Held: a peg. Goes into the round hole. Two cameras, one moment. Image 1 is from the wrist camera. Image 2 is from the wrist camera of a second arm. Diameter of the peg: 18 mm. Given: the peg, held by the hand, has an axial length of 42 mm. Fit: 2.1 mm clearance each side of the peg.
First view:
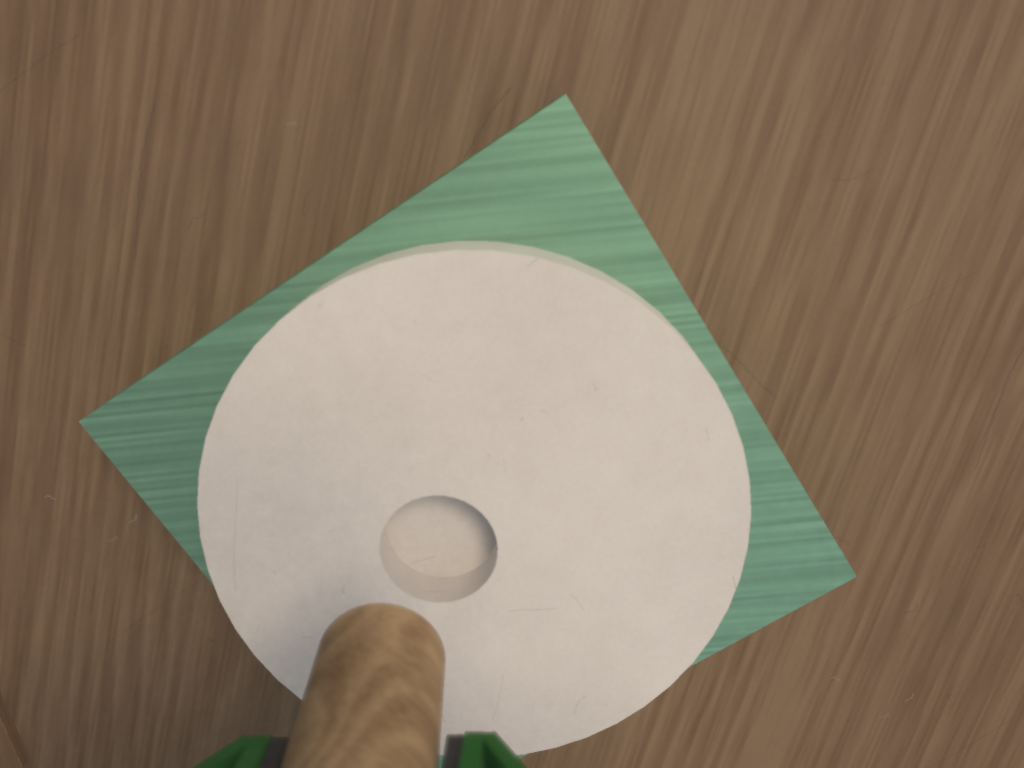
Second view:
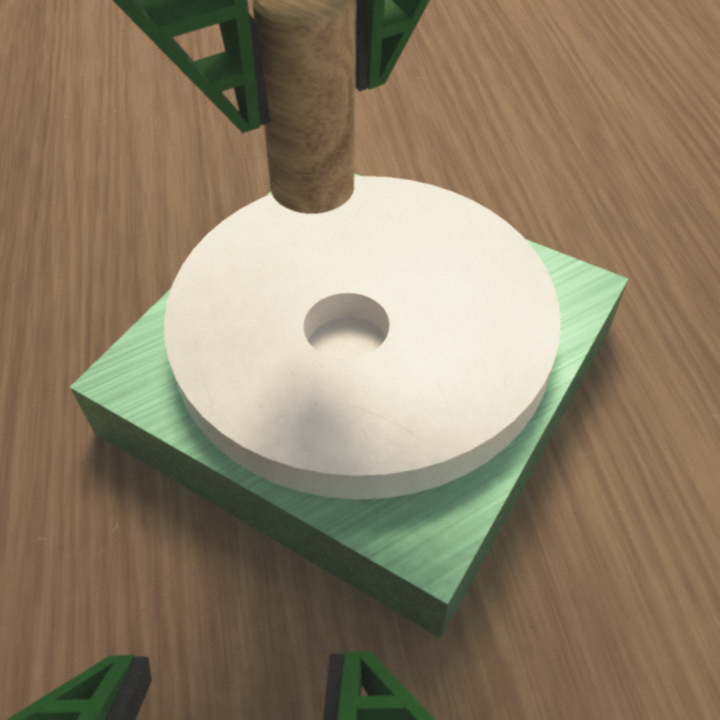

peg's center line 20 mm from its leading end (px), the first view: (365, 748)
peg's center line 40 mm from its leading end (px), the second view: (304, 4)
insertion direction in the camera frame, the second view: [0.02, 0.61, 0.79]
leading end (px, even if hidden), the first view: (382, 656)
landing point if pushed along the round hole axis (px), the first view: (414, 527)
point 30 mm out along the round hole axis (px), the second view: (342, 238)

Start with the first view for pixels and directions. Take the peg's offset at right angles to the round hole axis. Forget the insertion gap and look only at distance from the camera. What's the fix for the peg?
Move it away from the camera.

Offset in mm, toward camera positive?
3.6 mm
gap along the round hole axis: 42.1 mm
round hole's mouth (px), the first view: (438, 550)
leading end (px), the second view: (312, 189)
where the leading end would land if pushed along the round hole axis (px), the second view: (323, 318)

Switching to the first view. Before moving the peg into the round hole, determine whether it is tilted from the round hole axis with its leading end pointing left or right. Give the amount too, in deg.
left, 2°
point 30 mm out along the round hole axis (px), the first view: (422, 638)
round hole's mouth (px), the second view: (346, 324)
